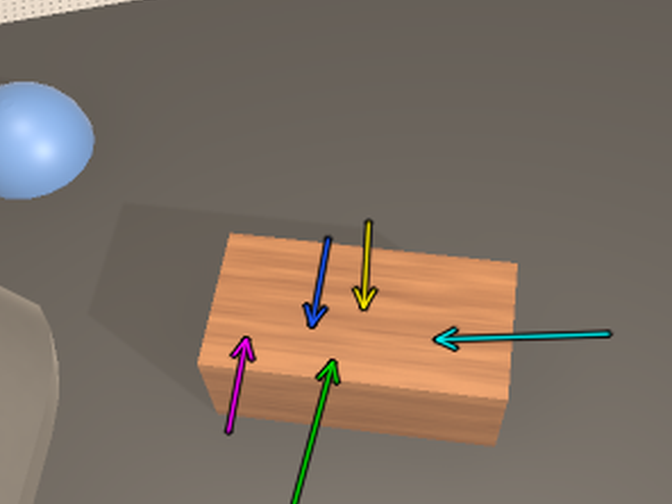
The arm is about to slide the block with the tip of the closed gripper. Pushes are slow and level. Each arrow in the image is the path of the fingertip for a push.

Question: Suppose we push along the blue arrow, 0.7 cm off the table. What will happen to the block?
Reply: It slides, and turns counterclockwise by about 25° (seen from above).
